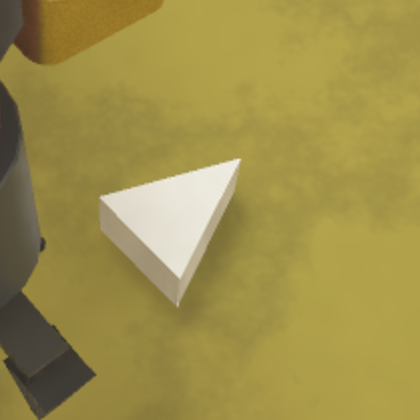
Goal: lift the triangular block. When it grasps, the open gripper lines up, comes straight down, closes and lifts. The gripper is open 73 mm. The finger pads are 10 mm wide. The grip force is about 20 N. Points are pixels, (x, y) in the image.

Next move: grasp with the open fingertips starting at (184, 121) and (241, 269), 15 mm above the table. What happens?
It's held firmly, and lifts cleanly.
